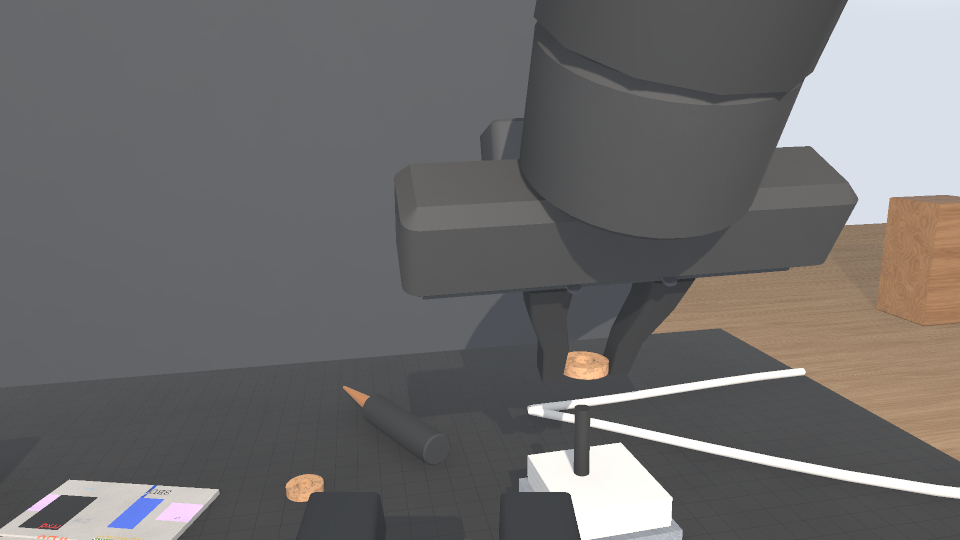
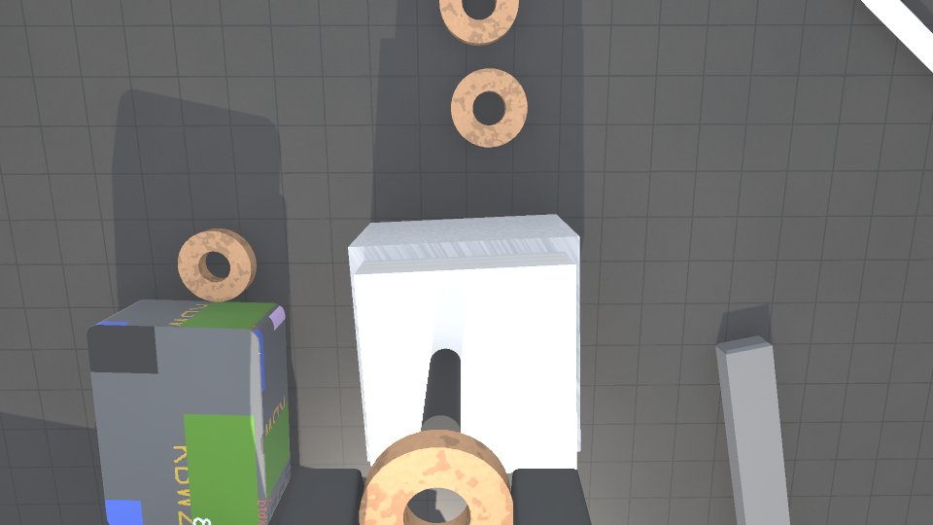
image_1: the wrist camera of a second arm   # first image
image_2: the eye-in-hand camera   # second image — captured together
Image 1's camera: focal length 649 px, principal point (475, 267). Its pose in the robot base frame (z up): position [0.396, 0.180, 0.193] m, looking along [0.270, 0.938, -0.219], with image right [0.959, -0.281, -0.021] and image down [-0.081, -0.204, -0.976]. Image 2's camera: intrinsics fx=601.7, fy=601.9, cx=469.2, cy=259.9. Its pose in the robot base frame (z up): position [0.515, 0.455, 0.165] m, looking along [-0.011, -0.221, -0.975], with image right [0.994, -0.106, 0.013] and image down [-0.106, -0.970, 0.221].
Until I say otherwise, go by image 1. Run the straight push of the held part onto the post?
Yes. It's lined up and straight, so slide it straight on.
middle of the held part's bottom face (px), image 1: (583, 370)
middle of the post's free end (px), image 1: (582, 407)
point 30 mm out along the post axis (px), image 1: (583, 338)
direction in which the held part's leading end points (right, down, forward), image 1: [0.00, 0.98, 0.21]
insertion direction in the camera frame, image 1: [0.02, 0.98, 0.22]
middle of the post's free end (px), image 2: (440, 433)
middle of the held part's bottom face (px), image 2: (437, 495)
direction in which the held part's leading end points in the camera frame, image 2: [-0.04, -0.22, 0.97]
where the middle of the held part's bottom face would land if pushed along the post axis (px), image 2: (441, 434)
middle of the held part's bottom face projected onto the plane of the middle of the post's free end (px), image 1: (582, 407)
